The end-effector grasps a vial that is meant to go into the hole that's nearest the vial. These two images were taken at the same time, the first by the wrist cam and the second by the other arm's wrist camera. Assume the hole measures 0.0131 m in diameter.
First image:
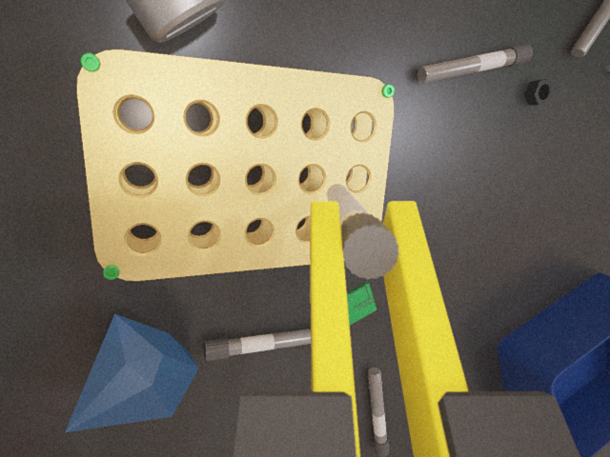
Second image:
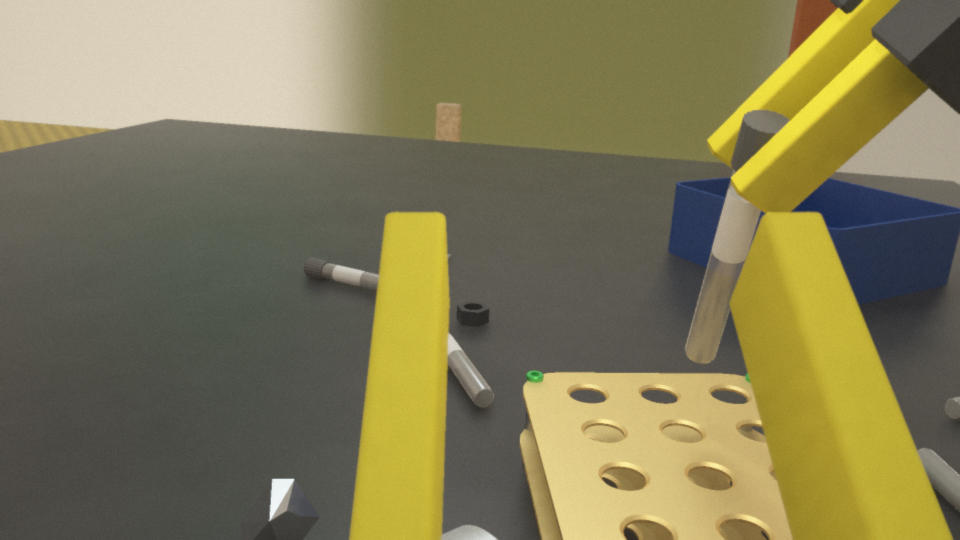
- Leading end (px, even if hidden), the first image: (337, 194)
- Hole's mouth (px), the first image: (312, 179)
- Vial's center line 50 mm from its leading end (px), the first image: (351, 219)
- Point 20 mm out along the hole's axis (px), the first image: (329, 186)
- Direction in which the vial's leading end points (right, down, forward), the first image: [0.00, -0.24, 0.97]
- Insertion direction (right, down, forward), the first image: [-0.37, -0.28, 0.89]
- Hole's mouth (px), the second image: (682, 430)
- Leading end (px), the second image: (699, 353)
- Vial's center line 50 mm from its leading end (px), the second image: (736, 227)
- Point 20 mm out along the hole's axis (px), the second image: (690, 375)
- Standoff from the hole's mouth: 27.4 mm
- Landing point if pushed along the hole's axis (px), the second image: (688, 430)
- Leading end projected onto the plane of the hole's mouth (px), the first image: (312, 183)

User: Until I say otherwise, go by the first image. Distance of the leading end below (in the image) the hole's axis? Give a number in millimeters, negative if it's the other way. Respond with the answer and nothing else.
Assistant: +1.9

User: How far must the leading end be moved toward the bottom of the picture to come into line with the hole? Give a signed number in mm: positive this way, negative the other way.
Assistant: -1.9

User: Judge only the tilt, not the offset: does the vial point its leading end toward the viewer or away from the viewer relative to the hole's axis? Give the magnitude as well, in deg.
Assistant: Away, 21°

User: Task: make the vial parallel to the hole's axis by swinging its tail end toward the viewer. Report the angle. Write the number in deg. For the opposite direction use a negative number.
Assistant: -21
